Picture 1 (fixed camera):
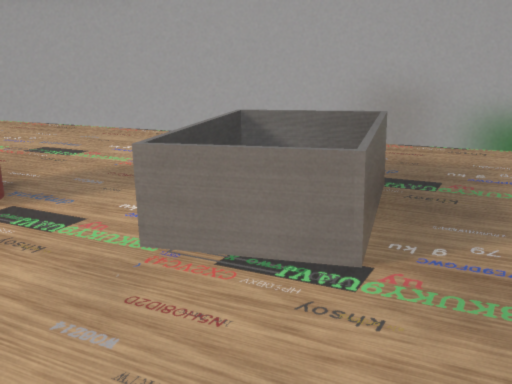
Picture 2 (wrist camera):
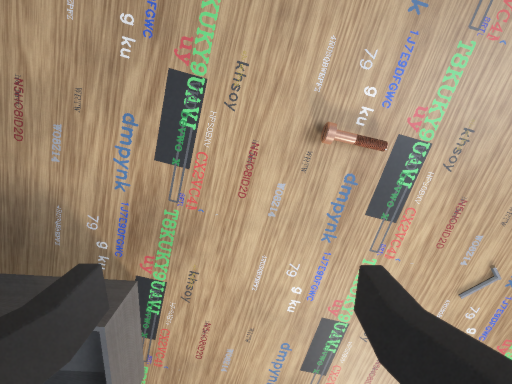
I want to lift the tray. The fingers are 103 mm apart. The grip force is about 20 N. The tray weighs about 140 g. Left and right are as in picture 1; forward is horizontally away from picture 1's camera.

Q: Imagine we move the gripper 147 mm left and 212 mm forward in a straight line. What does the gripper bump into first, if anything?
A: Nothing
